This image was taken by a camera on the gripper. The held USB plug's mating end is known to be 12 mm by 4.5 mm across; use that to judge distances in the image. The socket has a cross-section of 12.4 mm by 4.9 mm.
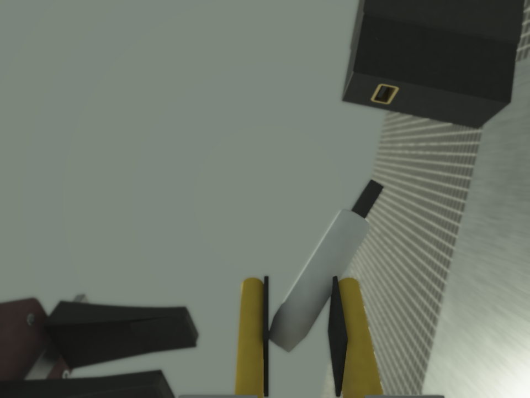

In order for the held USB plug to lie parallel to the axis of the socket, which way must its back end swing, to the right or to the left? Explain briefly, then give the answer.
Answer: Tip at [373, 188]
50 mm back along its center line: [284, 334]
If it were straight, that would be at [343, 360]
The difference has a component of 61.9 px to the left
At about 3.67 px/mm, that's 61.9 / 3.67 = 16.9 mm
Its back end leans asin(16.9 / 50) = 20° that way, so its tip points to the right
So: Right

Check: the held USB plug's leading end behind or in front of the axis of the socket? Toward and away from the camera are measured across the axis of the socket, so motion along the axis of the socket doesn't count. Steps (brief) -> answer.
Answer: Tip at [373, 188], socket at [384, 94]
Gap along the axis ≈ 37.0 mm
Pushed straight in, it lands at [392, 76]
Its miss has a component of 19.0 px toward the viewer
Scale that way ≈ 1.42 px/mm
Offset = 19.0 / 1.42 = 13.4 mm
So: In front

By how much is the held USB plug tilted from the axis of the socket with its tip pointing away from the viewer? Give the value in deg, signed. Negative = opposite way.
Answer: 8

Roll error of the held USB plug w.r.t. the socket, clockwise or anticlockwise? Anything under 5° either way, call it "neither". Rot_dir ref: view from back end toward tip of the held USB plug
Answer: neither
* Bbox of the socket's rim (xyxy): [373, 84, 396, 102]
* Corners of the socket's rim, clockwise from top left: [381, 84], [396, 87], [387, 102], [373, 100]
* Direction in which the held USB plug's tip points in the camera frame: [0.54, -0.80, 0.26]
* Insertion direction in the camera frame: [0.21, -0.96, 0.21]
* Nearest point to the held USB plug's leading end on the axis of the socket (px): [366, 198]
